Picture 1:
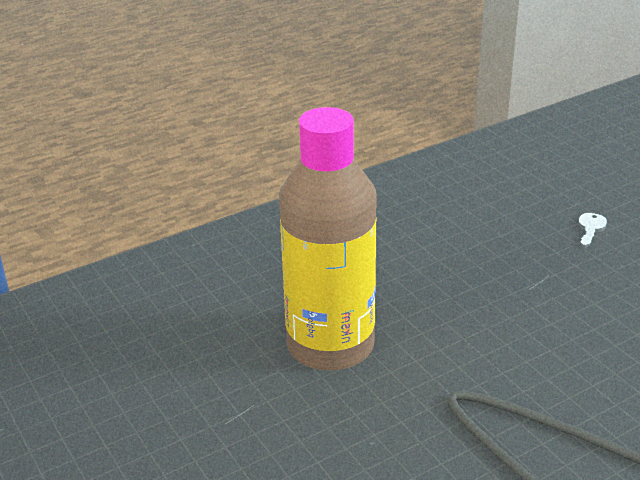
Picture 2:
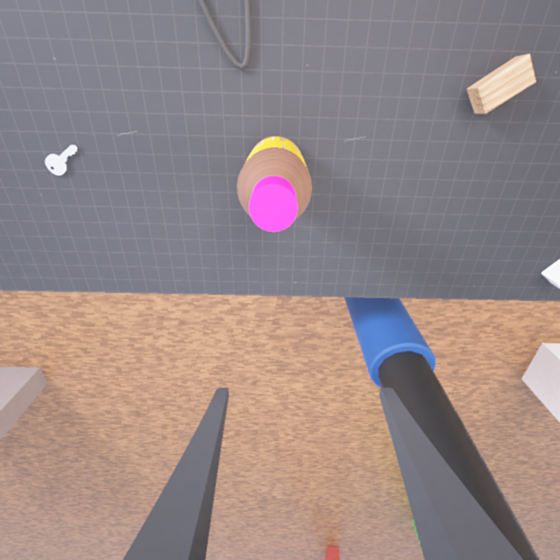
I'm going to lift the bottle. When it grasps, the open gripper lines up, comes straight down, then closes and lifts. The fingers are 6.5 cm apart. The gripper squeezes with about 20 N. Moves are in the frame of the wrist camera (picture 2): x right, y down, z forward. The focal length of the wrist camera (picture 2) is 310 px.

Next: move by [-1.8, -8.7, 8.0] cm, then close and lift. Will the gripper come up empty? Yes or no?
Yes

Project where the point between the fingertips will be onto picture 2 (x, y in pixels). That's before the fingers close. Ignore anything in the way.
[269, 223]

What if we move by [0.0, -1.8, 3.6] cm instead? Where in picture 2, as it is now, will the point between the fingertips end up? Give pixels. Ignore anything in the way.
[299, 335]

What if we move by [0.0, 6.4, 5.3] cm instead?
[297, 466]

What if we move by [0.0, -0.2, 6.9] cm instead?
[295, 350]

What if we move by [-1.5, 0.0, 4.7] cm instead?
[271, 361]

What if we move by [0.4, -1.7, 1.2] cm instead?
[309, 345]

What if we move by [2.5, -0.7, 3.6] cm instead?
[345, 355]

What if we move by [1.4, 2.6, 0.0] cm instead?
[337, 451]
